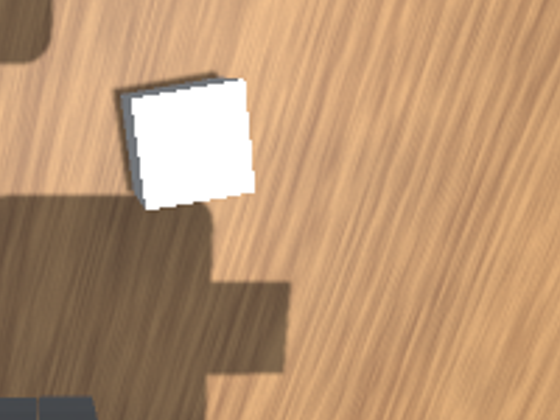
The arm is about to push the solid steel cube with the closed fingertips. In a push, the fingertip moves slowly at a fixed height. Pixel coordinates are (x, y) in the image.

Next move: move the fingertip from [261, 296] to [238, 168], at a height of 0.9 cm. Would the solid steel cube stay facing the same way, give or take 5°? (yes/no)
no
